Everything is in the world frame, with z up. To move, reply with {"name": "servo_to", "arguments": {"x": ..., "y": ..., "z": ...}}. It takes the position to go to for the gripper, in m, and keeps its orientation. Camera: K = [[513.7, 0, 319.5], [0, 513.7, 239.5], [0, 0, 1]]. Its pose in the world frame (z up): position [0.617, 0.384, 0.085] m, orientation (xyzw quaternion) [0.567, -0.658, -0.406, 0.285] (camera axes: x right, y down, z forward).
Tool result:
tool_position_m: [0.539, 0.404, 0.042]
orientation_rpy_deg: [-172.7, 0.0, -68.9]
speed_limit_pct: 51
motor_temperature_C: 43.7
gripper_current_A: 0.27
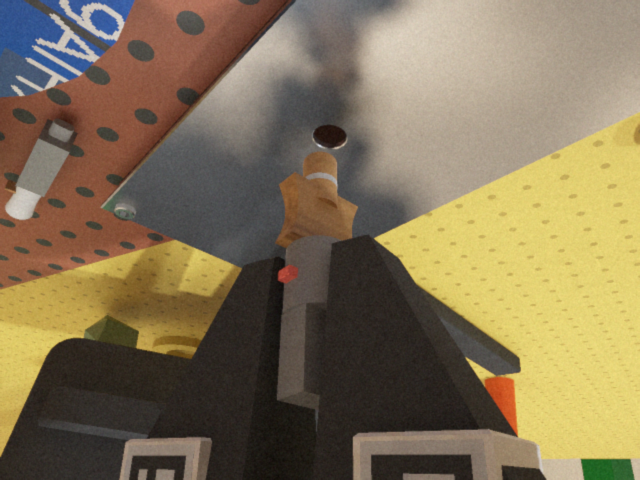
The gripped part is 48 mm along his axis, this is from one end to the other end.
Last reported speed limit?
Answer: 51%
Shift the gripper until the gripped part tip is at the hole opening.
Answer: {"name": "servo_to", "arguments": {"x": 0.535, "y": 0.404, "z": 0.032}}
